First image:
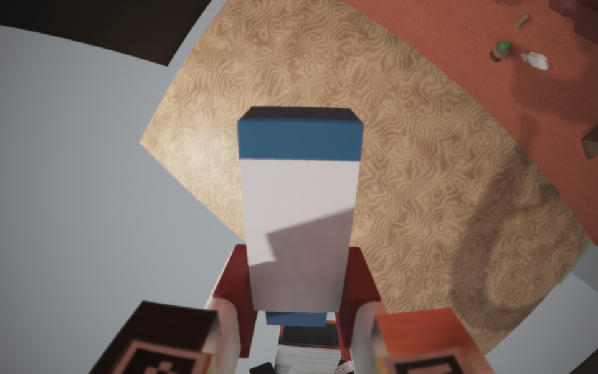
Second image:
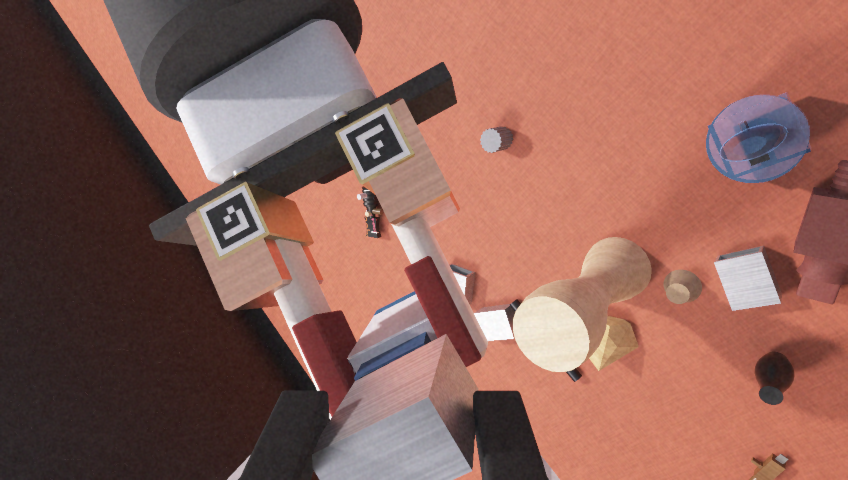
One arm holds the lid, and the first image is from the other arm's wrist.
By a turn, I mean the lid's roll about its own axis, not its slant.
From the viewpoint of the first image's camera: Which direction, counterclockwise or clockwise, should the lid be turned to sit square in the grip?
counterclockwise

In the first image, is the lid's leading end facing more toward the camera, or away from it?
toward

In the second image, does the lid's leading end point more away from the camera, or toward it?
away

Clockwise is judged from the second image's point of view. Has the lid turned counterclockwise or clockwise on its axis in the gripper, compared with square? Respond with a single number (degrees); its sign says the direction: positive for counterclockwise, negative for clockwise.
30

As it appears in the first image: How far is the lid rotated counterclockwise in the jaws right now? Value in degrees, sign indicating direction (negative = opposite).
-30

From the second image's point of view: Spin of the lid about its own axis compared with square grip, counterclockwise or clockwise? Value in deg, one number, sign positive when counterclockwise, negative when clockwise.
30
